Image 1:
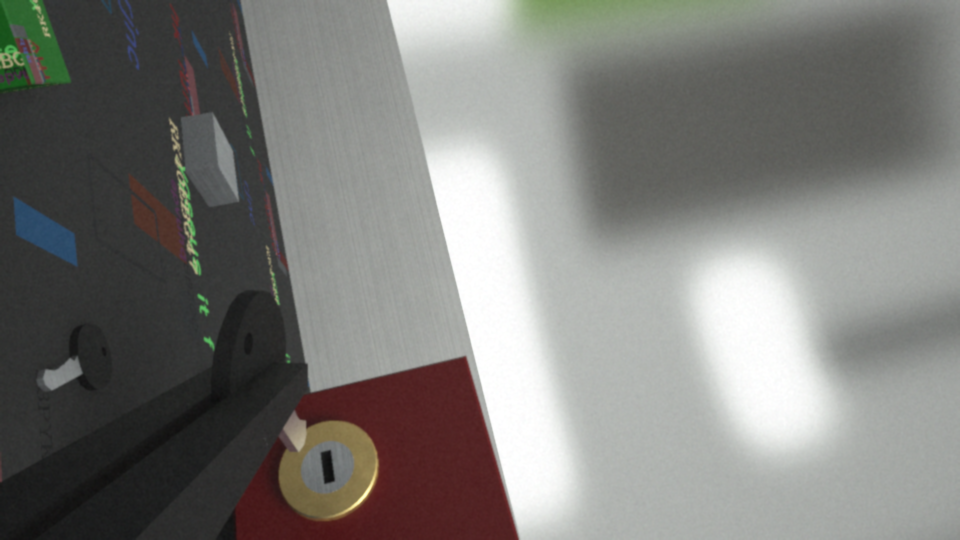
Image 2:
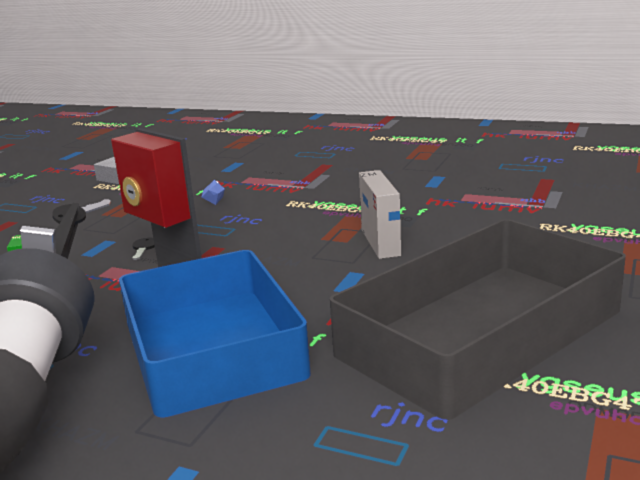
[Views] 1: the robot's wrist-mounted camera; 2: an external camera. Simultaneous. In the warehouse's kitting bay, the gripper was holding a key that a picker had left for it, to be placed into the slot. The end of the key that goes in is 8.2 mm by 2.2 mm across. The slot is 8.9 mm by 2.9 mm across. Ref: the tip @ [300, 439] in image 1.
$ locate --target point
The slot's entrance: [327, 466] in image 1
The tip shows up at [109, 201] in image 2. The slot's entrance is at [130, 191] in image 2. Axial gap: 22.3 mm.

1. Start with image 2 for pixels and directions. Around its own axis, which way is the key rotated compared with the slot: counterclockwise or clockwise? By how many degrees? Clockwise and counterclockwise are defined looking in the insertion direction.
18° clockwise

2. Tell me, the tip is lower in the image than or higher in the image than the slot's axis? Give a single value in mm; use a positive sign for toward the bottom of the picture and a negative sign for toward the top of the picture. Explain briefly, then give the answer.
Tip at [109, 201], slot at [130, 191]
Gap along the axis ≈ 22.3 mm
Pushed straight in, it lands at [131, 194]
Its miss has a component of 2.2 px toward the bottom of the picture
Scale that way ≈ 1.12 px/mm
Offset = 2.2 / 1.12 = 2.0 mm
So: 2.0
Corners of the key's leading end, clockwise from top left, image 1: [297, 434], [306, 434], [304, 444], [295, 444]
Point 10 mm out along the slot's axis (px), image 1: [320, 454]
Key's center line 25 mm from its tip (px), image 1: [273, 396]
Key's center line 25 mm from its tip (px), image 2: [84, 209]
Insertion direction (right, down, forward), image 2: [0.71, -0.32, 0.63]
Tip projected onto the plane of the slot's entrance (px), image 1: [319, 468]
